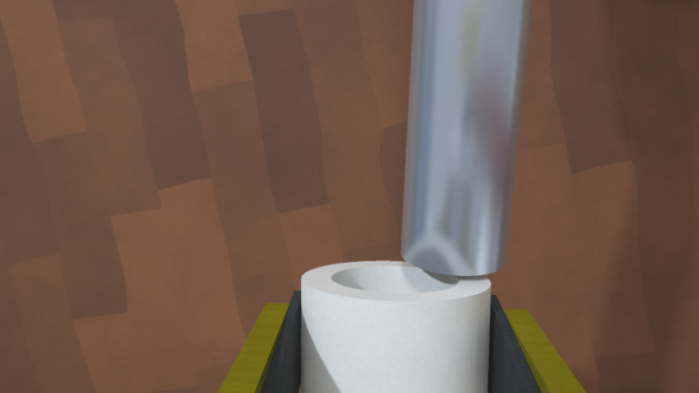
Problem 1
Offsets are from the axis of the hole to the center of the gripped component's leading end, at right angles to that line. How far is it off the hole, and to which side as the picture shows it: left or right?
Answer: 11.3 mm to the right

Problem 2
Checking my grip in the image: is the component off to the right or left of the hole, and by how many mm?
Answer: Right, 11.3 mm

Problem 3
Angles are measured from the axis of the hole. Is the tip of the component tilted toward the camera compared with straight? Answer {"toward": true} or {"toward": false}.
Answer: {"toward": false}

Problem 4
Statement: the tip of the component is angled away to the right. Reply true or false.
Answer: false

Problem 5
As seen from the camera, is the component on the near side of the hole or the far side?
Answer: far
